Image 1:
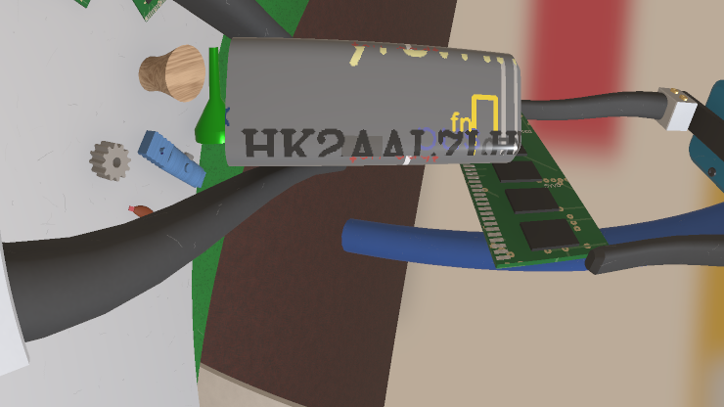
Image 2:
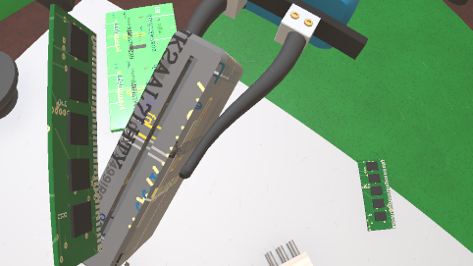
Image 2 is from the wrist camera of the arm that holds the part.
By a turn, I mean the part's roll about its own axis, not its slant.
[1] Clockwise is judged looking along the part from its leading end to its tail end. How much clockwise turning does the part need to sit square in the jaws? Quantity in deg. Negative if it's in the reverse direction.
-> 0
